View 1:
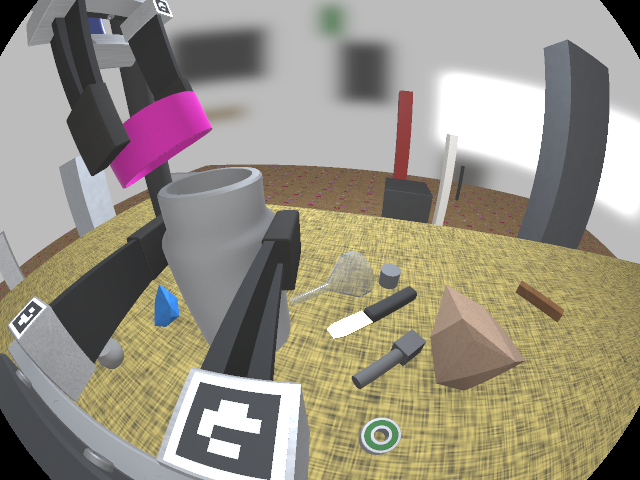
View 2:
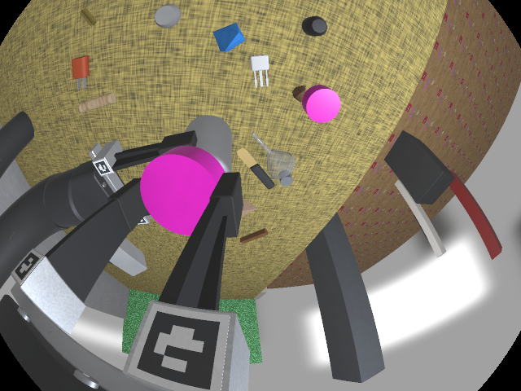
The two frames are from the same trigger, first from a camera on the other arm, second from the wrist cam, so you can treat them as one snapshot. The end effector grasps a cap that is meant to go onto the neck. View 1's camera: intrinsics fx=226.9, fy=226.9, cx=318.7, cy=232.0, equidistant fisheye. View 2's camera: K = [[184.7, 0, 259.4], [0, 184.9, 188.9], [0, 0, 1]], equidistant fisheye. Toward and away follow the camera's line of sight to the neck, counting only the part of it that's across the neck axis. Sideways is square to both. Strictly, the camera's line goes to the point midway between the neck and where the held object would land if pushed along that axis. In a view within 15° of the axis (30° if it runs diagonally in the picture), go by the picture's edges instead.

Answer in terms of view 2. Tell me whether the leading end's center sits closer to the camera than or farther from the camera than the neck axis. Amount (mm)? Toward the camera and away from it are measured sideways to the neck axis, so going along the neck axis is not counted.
closer, 23.6 mm
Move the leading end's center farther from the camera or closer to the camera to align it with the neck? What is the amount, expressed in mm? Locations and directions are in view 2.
farther, 23.6 mm
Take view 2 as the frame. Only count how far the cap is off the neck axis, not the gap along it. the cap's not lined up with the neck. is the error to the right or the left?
to the left
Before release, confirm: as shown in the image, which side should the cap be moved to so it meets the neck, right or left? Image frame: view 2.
Right
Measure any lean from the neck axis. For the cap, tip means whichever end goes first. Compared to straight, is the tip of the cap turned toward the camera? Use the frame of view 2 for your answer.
No
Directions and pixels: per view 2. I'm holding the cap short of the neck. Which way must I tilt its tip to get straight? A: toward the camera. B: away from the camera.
A
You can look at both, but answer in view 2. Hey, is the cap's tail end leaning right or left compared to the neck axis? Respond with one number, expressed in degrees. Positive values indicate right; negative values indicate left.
-14
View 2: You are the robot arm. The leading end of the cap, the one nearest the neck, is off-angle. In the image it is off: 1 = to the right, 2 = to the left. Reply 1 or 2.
1
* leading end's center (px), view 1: (167, 157)
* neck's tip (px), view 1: (208, 179)
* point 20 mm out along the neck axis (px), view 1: (202, 132)
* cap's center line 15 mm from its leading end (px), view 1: (153, 130)
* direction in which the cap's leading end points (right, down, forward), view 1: [0.36, 0.77, 0.52]
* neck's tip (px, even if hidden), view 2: (196, 196)
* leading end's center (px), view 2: (189, 184)
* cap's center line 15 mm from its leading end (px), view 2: (180, 195)
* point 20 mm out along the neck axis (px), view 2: (192, 217)
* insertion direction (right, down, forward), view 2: [-0.10, -0.71, 0.69]
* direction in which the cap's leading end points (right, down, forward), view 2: [0.01, -0.43, 0.90]
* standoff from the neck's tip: 11.8 mm
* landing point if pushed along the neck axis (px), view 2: (192, 172)
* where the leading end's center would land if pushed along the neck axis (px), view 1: (171, 181)
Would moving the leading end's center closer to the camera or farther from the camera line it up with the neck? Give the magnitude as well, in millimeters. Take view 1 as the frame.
closer, 17.3 mm
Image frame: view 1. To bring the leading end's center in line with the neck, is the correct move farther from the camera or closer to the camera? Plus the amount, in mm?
closer, 17.3 mm
